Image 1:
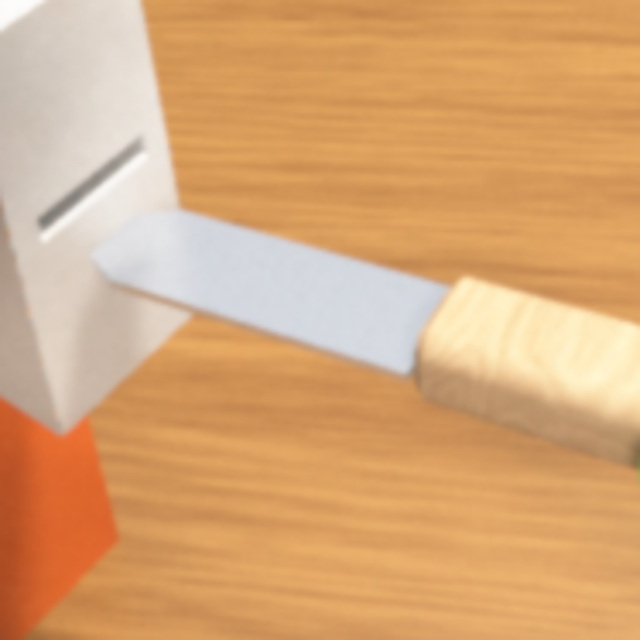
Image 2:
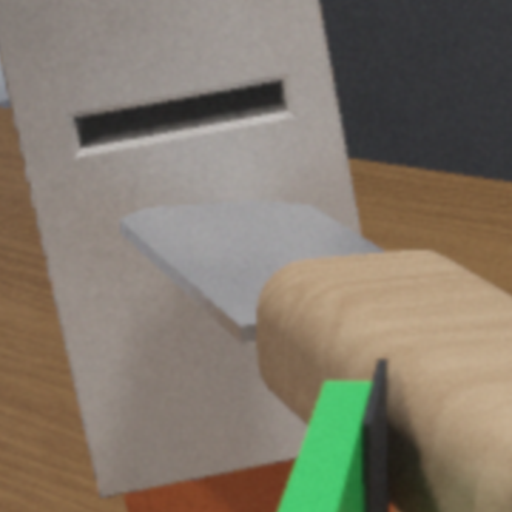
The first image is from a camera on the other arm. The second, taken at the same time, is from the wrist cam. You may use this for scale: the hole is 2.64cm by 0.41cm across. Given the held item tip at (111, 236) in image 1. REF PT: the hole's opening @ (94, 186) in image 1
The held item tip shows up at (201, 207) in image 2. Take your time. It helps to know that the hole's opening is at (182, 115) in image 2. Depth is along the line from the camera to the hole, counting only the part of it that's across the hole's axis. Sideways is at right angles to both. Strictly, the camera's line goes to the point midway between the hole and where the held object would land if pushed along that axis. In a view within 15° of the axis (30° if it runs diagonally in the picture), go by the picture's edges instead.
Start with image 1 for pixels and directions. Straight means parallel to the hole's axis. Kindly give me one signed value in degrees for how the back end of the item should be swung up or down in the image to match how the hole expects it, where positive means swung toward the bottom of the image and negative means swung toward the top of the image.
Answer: +10°
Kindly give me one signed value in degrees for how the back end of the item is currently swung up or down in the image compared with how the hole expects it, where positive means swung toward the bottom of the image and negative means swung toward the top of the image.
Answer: -10°
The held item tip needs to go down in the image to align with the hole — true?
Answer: no
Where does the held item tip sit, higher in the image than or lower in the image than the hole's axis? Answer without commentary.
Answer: lower
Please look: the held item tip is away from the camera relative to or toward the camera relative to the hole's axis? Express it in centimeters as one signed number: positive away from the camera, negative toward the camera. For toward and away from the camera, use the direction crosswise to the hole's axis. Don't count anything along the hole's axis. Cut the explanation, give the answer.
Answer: 0.96
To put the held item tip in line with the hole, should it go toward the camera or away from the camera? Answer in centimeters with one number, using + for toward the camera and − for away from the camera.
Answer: 0.96
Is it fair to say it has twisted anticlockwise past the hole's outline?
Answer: No
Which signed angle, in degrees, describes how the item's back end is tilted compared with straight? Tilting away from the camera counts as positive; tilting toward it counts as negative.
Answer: +7°
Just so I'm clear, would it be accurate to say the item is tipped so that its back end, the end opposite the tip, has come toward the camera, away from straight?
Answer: No
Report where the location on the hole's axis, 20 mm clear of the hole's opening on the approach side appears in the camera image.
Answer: (174, 227)
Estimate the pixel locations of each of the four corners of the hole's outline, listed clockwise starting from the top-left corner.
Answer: (40, 219), (141, 137), (145, 154), (45, 236)
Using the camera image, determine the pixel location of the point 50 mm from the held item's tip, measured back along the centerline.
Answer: (355, 310)
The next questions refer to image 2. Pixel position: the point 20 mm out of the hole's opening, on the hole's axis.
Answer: (187, 146)
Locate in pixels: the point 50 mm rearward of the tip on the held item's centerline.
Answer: (314, 291)
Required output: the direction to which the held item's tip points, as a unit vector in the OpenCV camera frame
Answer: [-0.38, -0.24, 0.89]
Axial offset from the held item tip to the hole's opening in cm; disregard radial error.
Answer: 0.16 cm
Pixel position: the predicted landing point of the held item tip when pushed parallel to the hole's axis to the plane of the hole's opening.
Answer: (200, 204)
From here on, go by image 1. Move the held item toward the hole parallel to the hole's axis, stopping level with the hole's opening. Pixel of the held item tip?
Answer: (105, 233)
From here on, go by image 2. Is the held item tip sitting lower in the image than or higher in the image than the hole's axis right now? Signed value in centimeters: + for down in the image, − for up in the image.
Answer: 1.15
